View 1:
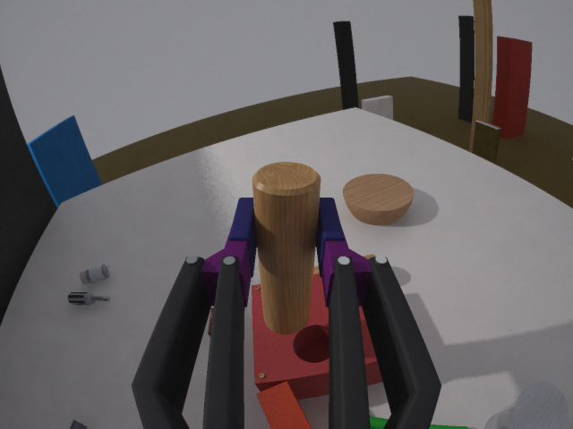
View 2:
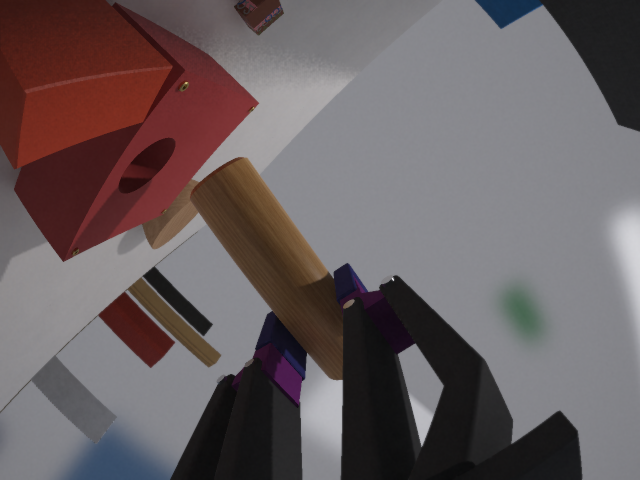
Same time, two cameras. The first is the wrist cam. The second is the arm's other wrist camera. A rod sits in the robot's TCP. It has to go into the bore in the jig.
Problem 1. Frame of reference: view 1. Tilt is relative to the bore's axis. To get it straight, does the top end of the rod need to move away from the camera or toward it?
Away
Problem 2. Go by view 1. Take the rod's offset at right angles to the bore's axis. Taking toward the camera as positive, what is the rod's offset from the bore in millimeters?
-12 mm
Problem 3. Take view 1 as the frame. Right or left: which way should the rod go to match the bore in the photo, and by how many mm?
Right, 16 mm
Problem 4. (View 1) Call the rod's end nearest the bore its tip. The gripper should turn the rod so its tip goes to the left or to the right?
So the tip goes to the right.
